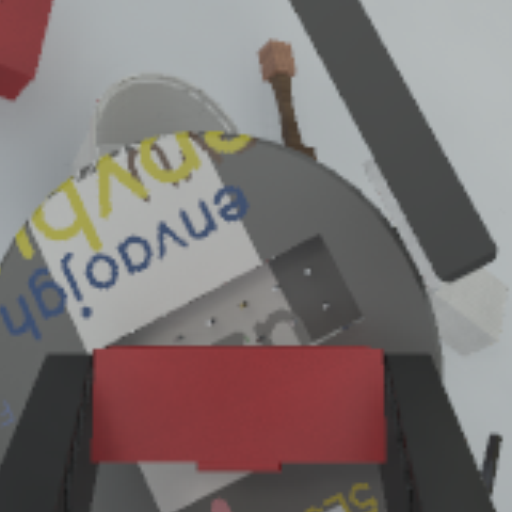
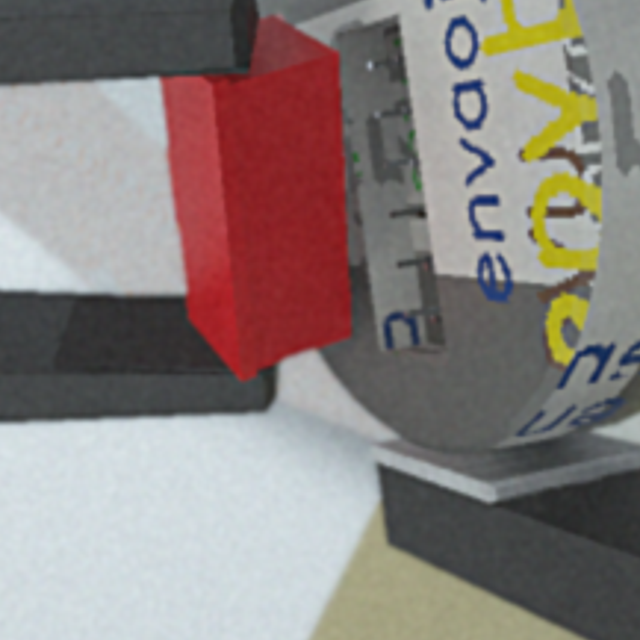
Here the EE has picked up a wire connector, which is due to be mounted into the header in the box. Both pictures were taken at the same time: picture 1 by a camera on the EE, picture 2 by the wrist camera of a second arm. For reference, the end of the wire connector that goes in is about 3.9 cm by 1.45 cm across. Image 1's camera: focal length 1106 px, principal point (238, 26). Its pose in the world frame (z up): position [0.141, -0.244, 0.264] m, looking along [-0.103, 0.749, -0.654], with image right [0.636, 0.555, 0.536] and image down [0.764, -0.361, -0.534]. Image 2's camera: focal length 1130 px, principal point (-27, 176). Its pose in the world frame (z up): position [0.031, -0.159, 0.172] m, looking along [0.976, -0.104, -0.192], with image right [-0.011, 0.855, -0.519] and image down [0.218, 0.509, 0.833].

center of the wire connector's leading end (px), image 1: (238, 395)
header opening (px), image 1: (232, 333)
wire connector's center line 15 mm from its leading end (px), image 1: (238, 404)
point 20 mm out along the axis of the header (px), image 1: (211, 348)
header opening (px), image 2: (389, 191)
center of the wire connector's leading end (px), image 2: (315, 178)
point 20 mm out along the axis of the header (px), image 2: (226, 215)
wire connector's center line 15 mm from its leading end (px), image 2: (203, 213)
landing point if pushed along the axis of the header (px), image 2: (351, 173)
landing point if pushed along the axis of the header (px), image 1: (242, 389)

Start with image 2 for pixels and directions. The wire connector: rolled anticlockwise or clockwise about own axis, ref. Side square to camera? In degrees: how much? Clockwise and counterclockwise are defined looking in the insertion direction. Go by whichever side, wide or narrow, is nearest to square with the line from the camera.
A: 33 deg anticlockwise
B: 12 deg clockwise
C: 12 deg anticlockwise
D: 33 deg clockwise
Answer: D

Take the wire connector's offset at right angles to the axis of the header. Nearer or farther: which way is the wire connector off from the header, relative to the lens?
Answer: Farther

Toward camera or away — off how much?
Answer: 8.3 mm away from the camera.

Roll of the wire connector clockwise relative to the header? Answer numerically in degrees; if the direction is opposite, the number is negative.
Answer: 27

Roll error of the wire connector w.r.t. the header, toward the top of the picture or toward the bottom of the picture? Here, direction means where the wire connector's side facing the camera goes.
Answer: down
